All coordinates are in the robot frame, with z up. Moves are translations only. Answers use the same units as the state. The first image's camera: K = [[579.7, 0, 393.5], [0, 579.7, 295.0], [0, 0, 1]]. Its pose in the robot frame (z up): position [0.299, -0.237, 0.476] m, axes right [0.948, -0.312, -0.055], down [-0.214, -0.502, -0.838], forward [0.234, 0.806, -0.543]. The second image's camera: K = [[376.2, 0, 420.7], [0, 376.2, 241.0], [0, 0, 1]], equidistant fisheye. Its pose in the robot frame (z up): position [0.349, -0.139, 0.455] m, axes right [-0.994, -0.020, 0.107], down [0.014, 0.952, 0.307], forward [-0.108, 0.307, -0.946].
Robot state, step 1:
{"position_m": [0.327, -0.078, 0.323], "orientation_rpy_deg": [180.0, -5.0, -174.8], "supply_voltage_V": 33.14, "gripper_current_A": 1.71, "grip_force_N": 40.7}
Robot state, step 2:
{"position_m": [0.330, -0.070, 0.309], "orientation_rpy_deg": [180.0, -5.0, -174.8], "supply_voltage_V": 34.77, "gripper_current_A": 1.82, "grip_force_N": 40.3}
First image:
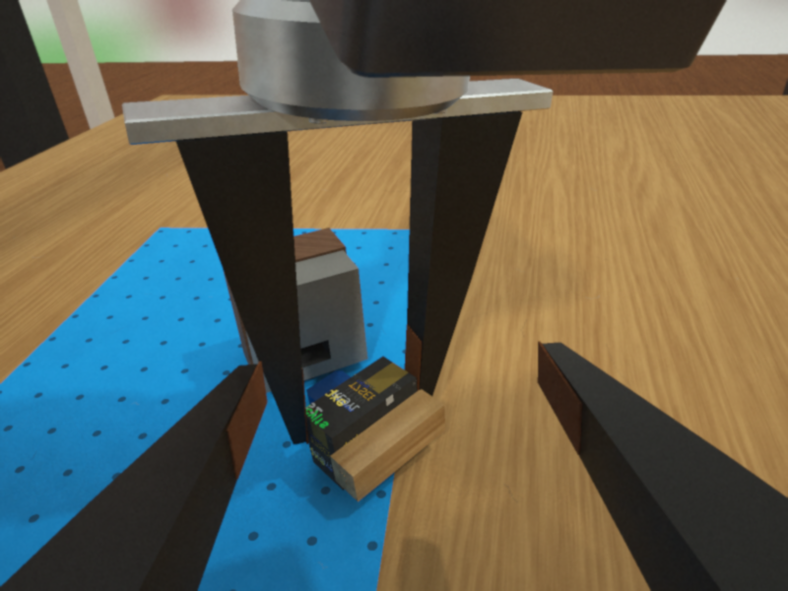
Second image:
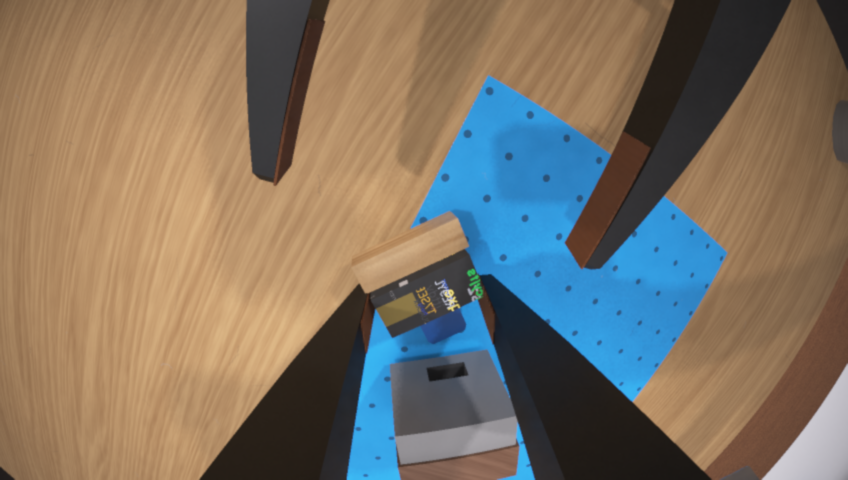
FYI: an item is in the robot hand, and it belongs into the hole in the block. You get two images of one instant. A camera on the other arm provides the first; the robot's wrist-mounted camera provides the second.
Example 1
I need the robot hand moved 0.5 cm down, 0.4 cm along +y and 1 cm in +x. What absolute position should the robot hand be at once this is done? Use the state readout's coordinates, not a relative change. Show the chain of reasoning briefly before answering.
Now at [0.330, -0.070, 0.309]
Move by [0.010, 0.004, -0.005]
x: 0.330 + 0.010 = 0.340
y: -0.070 + 0.004 = -0.066
z: 0.309 - 0.005 = 0.304
Answer: [0.340, -0.066, 0.304]
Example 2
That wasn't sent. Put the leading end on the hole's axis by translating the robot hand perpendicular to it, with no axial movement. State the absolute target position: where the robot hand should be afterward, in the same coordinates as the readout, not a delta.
[0.332, -0.070, 0.310]
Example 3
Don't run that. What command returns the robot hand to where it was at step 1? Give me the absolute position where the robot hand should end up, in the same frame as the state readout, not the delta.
[0.327, -0.078, 0.323]
